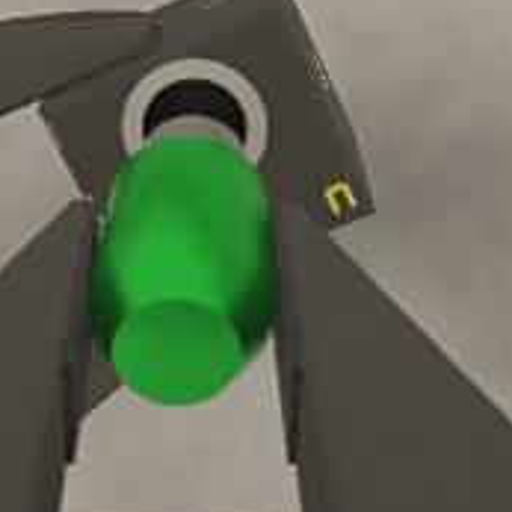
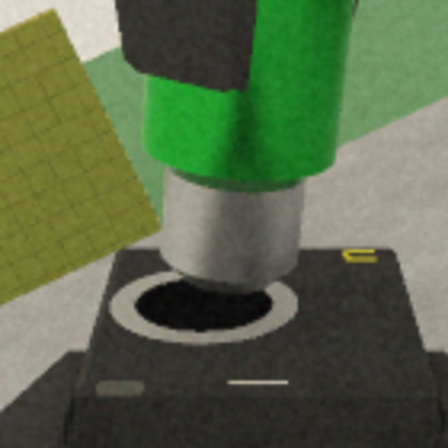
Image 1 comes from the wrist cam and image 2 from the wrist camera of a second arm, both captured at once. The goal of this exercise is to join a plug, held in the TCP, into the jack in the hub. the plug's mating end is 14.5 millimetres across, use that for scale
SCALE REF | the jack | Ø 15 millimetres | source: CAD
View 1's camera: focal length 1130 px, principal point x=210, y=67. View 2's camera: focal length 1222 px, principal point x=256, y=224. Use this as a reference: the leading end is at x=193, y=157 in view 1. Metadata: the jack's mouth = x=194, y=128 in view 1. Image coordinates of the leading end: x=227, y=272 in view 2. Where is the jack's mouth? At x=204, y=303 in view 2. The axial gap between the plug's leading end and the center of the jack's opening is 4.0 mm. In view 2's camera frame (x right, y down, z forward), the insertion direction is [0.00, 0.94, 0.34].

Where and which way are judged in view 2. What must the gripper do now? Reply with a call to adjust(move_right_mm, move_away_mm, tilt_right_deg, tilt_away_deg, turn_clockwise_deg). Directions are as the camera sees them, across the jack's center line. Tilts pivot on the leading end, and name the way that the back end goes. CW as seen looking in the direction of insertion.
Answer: adjust(-2.5, 1.3, -5, 2, 0)
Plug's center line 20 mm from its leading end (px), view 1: x=187, y=229
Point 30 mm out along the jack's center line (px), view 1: x=182, y=213
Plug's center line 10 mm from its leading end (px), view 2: x=235, y=184
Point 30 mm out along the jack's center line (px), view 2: x=199, y=27
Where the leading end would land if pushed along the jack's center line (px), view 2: x=227, y=307
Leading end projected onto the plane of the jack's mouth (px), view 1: x=194, y=147
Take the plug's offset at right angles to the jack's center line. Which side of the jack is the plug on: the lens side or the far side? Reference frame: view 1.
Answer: the far side
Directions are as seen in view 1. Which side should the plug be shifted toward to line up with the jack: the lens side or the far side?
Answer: the lens side
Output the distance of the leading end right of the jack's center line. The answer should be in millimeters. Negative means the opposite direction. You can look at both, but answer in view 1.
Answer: 0.4
